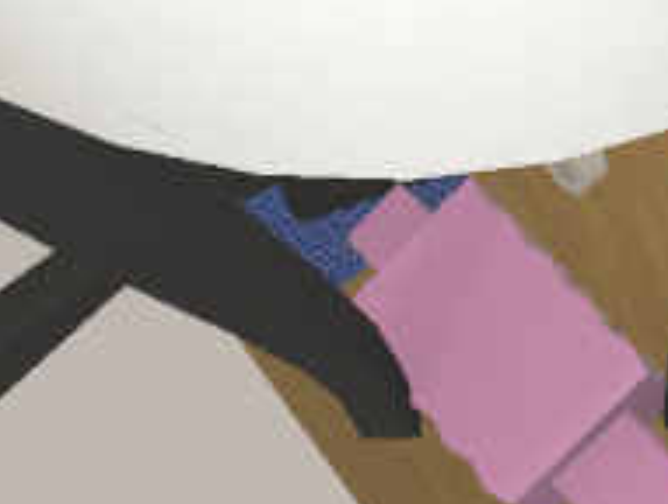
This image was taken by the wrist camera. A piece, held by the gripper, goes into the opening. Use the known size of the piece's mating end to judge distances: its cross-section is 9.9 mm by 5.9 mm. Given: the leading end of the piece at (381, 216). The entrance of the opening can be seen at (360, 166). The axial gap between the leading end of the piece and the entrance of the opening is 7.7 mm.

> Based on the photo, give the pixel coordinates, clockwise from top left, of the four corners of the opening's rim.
(314, 166), (396, 138), (404, 167), (325, 194)

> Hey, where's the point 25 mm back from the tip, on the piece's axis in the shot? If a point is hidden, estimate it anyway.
(502, 348)

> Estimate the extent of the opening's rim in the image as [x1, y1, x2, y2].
[314, 138, 404, 194]

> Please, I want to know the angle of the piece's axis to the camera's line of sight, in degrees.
61

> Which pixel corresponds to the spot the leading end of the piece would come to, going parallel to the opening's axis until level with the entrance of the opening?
(363, 167)

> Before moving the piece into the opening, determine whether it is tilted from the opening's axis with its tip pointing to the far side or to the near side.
far side

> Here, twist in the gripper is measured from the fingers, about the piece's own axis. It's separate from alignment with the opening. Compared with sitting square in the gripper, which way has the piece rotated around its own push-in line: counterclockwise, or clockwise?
It has rotated counterclockwise, by 18 degrees.

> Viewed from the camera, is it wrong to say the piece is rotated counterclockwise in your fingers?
No

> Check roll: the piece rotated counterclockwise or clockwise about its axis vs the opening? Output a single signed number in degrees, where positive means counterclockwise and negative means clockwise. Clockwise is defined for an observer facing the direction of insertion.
+17

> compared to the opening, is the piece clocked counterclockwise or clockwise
counterclockwise

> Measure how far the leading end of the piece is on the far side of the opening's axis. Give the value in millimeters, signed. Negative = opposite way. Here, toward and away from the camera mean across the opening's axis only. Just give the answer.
+0.4

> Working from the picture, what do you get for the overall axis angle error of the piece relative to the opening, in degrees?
21
